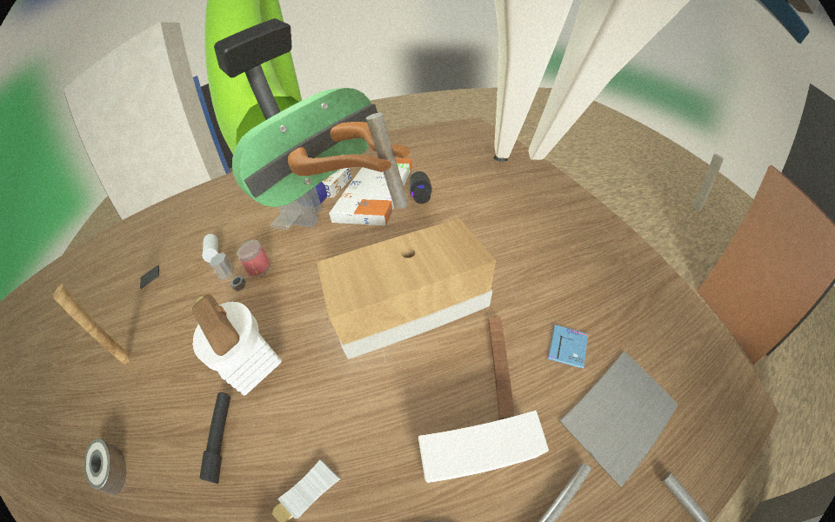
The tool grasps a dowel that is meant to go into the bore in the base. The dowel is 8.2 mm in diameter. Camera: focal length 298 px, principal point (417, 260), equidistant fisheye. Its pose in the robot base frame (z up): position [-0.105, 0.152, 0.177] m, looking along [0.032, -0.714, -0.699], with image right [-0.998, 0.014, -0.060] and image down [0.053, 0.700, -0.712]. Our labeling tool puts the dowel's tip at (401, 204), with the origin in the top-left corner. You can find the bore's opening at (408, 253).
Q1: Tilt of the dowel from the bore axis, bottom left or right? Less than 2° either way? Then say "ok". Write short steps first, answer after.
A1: Bottom at (401, 204)
50 mm back along its center line: (376, 122)
If it were straight, that would be at (391, 119)
The difference has a component of 15.7 px left
At about 2.11 px/mm, that's 15.7 / 2.11 = 7.4 mm
Its upper end leans asin(7.4 / 50) = 9° that way, so its bottom points right
Final answer: Right
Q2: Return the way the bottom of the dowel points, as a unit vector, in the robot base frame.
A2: [-0.15, -0.03, -0.99]
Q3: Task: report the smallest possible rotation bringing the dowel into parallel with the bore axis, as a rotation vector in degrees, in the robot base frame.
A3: [2, -8, 0]
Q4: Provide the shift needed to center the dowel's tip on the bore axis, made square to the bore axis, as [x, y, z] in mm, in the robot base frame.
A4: [-1.0, 0.2, 0.0]
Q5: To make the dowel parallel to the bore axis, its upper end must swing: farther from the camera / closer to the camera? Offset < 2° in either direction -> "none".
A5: none
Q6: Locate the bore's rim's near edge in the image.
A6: (408, 258)
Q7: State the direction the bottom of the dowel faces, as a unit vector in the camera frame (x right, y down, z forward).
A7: [0.21, 0.67, 0.71]
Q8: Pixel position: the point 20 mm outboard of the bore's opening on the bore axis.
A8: (405, 228)
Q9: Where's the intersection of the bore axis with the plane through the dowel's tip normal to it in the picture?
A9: (402, 204)
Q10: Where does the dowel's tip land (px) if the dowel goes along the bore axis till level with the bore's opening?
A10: (406, 253)
